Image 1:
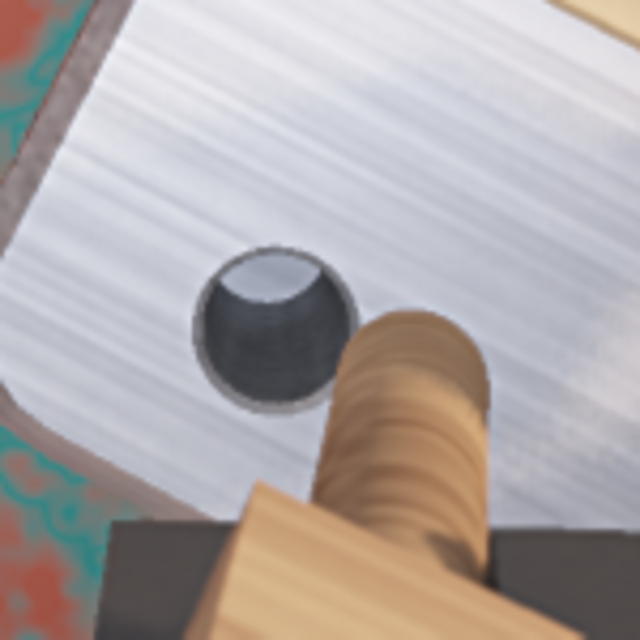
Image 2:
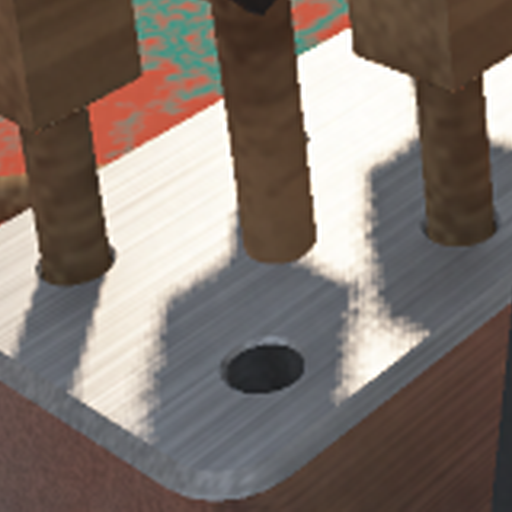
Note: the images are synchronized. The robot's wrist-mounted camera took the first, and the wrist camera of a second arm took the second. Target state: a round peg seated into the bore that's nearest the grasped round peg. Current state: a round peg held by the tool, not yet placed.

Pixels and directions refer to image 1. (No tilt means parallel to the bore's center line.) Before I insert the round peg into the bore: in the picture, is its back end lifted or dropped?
Dropped
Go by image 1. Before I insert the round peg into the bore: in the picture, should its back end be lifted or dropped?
Lifted
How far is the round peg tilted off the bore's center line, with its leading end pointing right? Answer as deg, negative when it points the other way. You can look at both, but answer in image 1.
6
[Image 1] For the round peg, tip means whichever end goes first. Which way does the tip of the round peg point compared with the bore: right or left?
Right
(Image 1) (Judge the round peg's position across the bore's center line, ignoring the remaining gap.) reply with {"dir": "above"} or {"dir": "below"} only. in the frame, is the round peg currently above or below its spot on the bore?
{"dir": "below"}
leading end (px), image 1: (413, 384)
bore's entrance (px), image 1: (276, 331)
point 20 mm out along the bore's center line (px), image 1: (285, 408)
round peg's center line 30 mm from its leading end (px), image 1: (393, 551)
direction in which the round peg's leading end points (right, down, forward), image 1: [0.15, 0.01, 0.99]
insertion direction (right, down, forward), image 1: [0.05, 0.04, 1.00]
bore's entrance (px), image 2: (264, 364)
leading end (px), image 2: (280, 239)
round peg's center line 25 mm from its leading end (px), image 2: (256, 47)
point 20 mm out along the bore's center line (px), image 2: (244, 204)
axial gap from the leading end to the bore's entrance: 11.1 mm
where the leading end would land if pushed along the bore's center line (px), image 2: (290, 324)
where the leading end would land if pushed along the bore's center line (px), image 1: (399, 343)
